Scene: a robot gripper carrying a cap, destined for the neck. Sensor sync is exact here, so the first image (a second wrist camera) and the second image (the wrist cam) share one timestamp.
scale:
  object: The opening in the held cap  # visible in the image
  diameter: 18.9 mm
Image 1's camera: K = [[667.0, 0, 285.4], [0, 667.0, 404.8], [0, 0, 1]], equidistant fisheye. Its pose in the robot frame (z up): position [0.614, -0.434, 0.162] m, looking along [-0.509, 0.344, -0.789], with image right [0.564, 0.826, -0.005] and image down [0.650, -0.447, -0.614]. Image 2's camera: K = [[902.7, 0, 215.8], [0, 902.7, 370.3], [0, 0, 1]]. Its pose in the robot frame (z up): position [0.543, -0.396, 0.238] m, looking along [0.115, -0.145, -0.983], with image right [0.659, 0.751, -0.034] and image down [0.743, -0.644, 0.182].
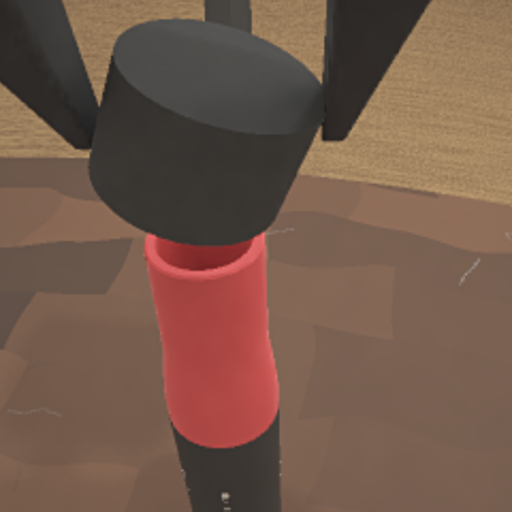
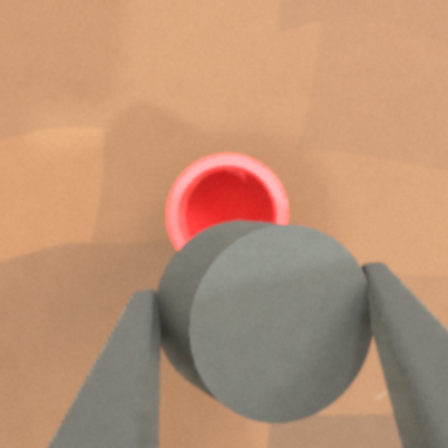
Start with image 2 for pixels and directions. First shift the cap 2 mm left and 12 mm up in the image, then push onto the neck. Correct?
Not yet. Swing the cap's back end 21° left, pivoting on its leading end. Then make that move, and push it straight on.

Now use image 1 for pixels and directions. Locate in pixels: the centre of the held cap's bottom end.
(185, 179)

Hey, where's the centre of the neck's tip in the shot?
(203, 238)

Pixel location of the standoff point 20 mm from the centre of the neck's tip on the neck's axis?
(191, 119)

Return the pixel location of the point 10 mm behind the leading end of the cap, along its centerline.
(209, 109)

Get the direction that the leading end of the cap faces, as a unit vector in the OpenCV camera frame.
[-0.35, 0.53, 0.77]

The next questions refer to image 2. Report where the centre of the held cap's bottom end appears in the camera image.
(239, 309)

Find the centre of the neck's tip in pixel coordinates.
(227, 216)

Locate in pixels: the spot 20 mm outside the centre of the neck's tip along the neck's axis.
(223, 218)

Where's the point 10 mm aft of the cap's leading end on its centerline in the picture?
(267, 319)

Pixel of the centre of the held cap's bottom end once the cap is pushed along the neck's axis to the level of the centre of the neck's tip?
(240, 295)

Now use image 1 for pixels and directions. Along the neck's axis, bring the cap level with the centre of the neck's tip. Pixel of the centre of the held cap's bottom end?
(199, 293)

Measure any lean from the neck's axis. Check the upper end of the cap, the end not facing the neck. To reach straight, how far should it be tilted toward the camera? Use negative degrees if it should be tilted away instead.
-7°

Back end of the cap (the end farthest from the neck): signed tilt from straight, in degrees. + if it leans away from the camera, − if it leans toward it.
-7°

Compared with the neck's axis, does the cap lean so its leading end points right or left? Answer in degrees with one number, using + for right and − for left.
-20

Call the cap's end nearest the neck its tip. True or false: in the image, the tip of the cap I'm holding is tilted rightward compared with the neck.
False
